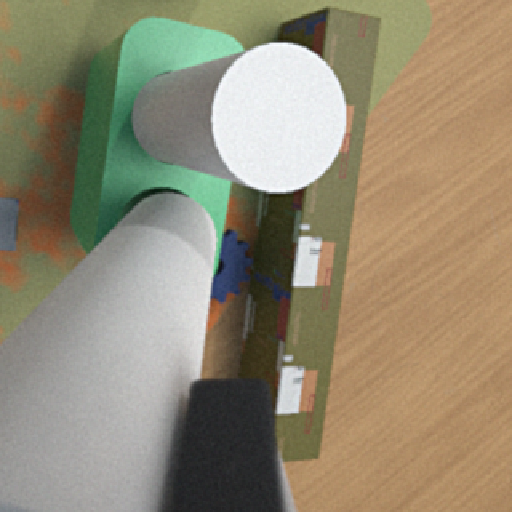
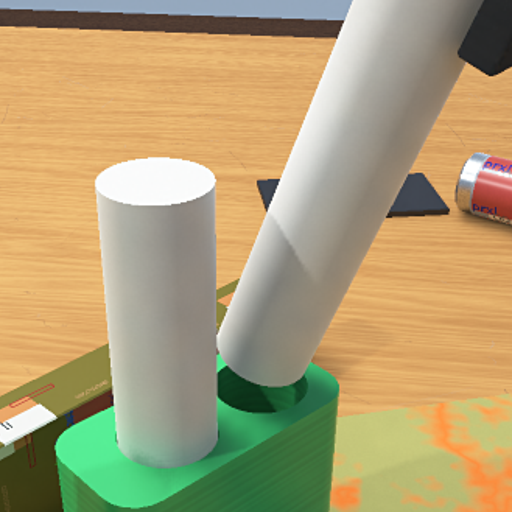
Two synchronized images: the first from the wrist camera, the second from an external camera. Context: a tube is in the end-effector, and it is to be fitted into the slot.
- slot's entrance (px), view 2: (260, 384)
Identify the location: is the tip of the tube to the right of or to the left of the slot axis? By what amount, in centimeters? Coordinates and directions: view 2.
0.00 cm
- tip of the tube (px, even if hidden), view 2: (261, 352)
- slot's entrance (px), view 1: (161, 231)
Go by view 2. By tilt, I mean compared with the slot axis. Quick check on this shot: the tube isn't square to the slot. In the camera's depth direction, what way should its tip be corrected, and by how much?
Toward the camera, 11°
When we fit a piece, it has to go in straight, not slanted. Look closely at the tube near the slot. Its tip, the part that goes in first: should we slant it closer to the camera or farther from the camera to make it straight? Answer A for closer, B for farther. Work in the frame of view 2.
A
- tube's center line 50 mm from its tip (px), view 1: (143, 292)
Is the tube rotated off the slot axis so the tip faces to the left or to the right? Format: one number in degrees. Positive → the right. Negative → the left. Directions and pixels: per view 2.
-17
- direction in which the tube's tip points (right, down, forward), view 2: [-0.29, 0.68, 0.67]
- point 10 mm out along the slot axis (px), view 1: (169, 238)
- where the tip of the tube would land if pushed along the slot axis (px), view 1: (160, 231)
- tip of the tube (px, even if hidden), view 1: (169, 238)
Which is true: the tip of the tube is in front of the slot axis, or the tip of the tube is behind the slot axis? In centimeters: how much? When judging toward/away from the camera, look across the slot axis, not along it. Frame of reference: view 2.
0.00 cm
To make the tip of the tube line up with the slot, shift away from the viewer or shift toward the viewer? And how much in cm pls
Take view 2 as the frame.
0.00 cm
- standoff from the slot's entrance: 1.10 cm
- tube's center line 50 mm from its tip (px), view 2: (324, 216)
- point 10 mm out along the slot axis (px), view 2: (261, 355)
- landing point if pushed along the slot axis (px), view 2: (260, 384)
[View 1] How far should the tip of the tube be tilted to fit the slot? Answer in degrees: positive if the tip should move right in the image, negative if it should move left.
-20°
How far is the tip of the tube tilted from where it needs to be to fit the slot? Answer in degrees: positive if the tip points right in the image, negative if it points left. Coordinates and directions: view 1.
+20°
